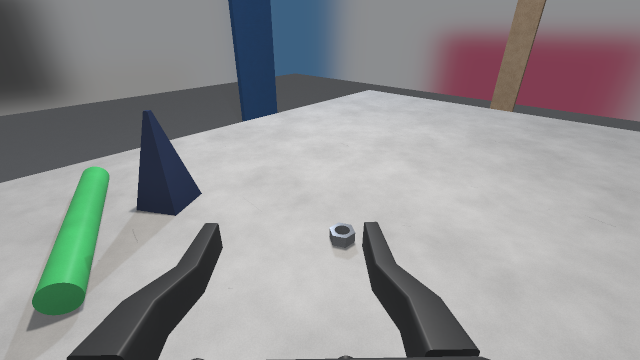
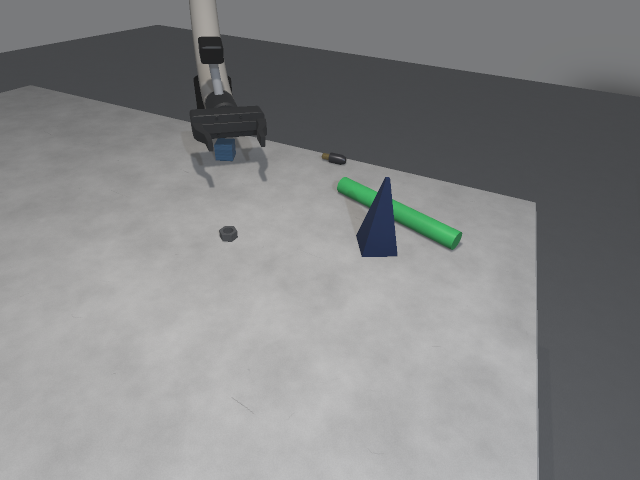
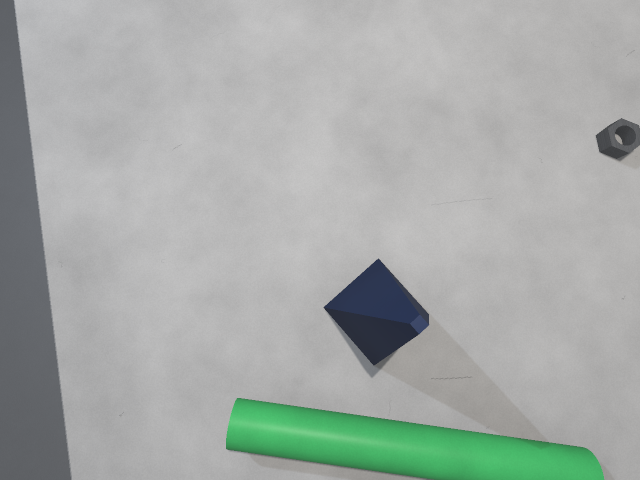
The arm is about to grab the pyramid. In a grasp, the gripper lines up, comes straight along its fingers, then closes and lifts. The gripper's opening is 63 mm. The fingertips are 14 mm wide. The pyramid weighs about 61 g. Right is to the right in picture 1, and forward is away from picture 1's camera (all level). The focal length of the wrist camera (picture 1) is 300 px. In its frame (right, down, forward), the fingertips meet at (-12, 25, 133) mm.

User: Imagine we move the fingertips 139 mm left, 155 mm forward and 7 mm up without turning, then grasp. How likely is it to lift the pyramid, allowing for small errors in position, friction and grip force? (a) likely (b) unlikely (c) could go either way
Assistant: a

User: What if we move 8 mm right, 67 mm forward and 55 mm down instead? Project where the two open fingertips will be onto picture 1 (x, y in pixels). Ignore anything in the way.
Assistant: (269, 239) and (356, 238)

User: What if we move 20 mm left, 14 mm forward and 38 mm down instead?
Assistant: (202, 276) and (318, 274)

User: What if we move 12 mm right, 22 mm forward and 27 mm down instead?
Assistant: (261, 251) and (375, 250)

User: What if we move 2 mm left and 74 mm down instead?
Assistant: (236, 343) and (350, 341)
